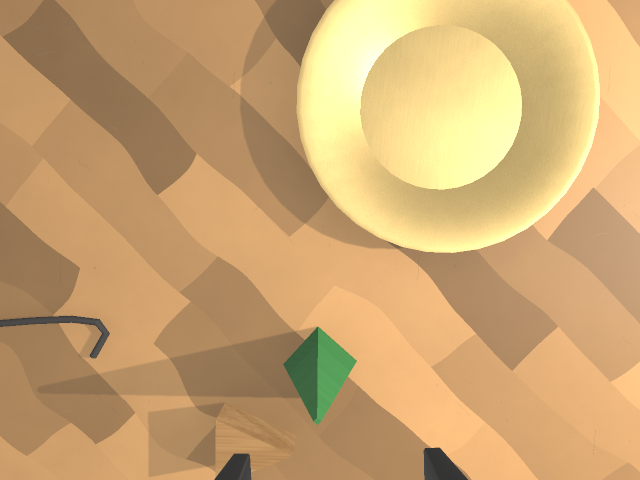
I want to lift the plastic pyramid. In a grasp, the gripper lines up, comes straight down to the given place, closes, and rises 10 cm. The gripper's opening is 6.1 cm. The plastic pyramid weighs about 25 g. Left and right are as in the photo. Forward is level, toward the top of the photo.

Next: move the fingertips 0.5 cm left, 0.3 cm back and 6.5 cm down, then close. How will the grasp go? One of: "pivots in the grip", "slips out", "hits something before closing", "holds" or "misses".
holds

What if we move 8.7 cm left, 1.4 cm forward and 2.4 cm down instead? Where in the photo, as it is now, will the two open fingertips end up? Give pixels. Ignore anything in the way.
(51, 398) and (198, 393)
